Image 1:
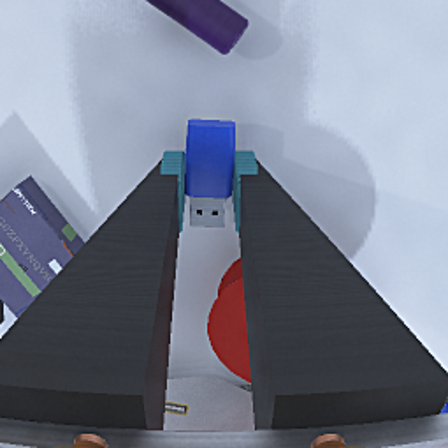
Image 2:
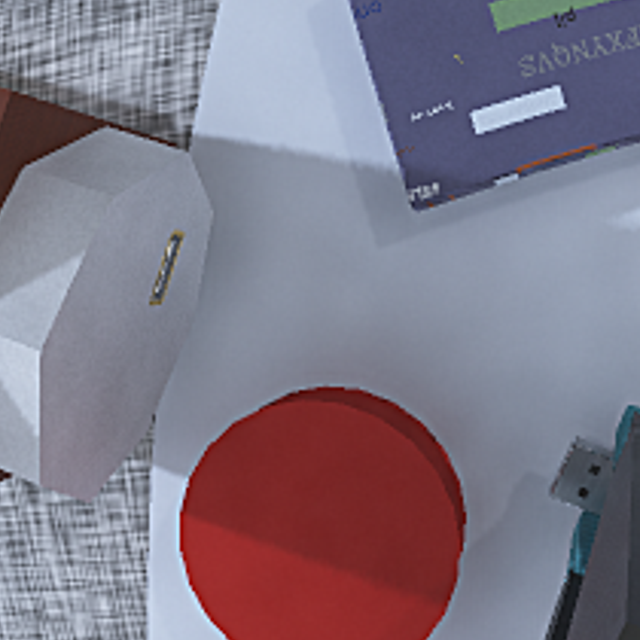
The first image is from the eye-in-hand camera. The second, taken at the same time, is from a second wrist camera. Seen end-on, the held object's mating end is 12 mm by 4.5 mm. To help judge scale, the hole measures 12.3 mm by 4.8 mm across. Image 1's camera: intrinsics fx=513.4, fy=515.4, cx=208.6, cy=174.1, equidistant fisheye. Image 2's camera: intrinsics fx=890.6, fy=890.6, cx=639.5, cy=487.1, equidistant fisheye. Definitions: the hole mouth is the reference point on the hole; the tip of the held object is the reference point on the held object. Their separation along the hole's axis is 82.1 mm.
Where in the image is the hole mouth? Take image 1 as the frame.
(172, 407)

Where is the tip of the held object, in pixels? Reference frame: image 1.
(206, 224)

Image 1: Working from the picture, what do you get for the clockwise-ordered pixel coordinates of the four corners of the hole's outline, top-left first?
(159, 401), (187, 406), (185, 414), (156, 409)

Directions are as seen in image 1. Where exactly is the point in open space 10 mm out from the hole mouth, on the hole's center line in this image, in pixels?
(171, 391)

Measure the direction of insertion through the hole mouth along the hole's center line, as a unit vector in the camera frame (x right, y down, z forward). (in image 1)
[-0.01, 0.94, 0.35]

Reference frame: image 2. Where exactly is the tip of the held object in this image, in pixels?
(561, 465)

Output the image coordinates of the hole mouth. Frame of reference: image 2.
(166, 268)

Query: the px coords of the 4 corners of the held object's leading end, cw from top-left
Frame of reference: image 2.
(574, 434), (574, 443), (549, 496), (550, 486)

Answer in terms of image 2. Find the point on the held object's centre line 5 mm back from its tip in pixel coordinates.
(585, 475)

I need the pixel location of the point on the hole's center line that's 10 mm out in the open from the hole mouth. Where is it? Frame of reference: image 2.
(214, 284)

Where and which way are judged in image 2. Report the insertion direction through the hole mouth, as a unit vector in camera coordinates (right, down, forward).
[-0.92, -0.33, -0.21]

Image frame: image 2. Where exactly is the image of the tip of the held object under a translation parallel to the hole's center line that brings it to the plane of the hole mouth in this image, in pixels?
(172, 323)

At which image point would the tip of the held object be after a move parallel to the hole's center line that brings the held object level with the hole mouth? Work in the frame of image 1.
(204, 393)

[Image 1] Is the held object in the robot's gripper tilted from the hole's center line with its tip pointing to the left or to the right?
left

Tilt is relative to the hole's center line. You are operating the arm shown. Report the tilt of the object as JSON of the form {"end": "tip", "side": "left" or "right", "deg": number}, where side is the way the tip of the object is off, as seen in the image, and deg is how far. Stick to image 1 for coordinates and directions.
{"end": "tip", "side": "left", "deg": 2}

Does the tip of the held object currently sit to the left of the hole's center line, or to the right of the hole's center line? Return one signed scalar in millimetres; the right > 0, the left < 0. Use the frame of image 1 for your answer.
14

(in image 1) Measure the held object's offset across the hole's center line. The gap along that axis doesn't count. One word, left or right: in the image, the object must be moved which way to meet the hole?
left

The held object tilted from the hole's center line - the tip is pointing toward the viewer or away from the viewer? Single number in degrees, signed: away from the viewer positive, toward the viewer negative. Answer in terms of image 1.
1

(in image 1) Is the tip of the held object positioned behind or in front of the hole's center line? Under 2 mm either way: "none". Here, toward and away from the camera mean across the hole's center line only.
behind

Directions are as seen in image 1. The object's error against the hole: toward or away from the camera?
Away

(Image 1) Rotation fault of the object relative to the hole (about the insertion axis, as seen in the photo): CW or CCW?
CCW

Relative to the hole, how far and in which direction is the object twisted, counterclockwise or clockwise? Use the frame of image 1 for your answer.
It's twisted 12° counterclockwise.
